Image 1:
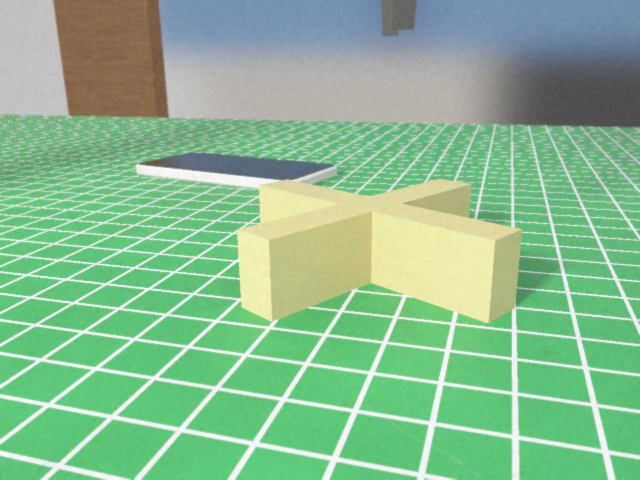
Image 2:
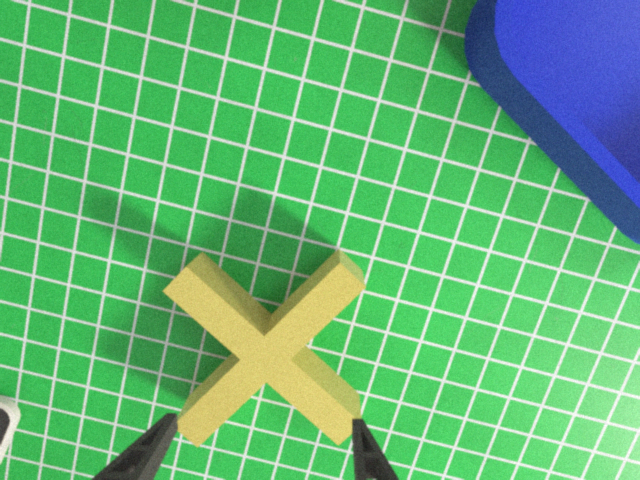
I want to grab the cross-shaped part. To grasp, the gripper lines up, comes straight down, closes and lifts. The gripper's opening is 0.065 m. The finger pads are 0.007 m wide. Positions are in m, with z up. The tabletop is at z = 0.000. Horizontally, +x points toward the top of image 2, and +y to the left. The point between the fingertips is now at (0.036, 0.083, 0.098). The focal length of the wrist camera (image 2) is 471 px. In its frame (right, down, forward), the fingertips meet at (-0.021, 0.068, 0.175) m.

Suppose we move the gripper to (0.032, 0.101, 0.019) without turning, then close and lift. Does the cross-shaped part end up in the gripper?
Yes
